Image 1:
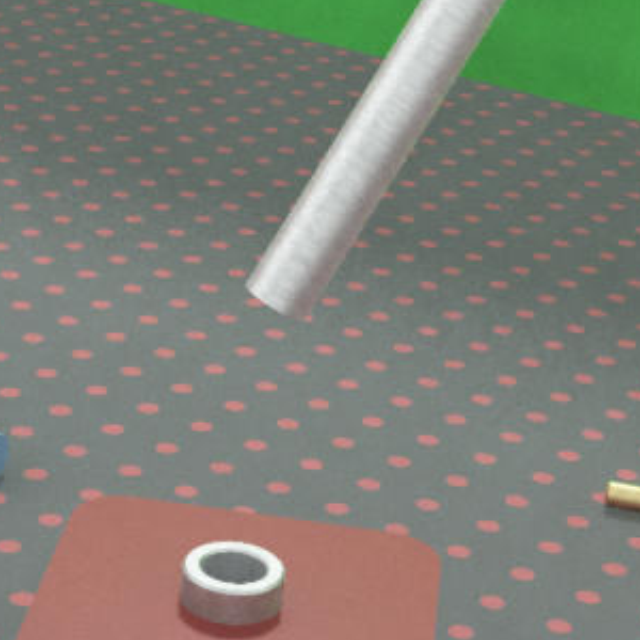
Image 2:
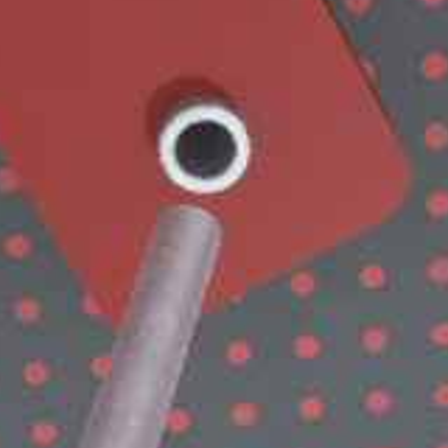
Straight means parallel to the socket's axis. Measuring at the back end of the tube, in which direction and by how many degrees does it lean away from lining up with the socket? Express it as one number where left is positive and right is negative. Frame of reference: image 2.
+17°

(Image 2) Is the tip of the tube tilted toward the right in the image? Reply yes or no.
yes

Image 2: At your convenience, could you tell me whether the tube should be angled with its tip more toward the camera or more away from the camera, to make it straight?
Away

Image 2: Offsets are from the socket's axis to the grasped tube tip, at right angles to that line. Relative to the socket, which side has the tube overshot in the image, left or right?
Left

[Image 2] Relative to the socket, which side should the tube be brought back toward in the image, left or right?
Right

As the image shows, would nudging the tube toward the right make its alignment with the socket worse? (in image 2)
No

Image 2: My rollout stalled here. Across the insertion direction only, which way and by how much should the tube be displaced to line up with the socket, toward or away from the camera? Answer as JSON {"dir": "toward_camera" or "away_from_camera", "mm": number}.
{"dir": "away_from_camera", "mm": 2.2}

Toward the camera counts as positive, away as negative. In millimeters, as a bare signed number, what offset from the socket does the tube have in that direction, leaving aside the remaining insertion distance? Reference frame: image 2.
2.2
